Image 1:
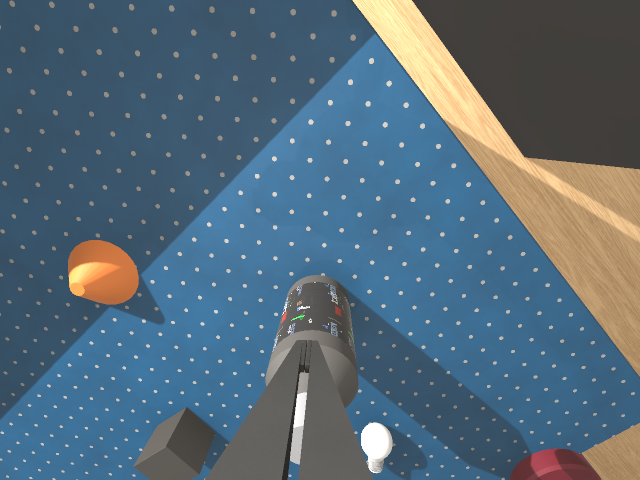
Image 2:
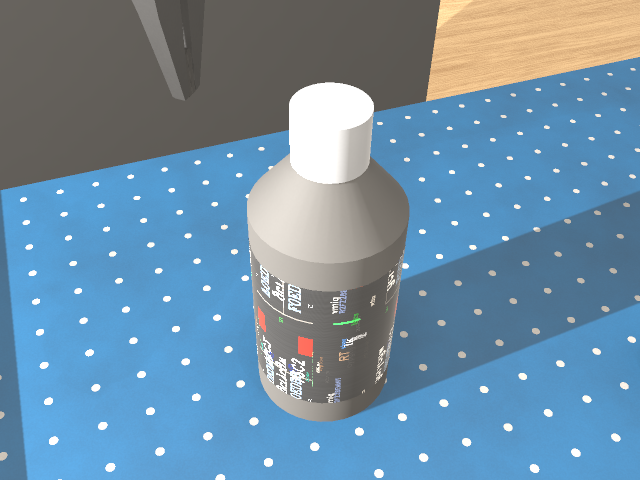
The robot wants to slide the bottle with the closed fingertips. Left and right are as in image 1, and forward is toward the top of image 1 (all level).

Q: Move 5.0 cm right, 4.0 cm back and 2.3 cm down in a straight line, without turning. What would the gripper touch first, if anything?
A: Nothing
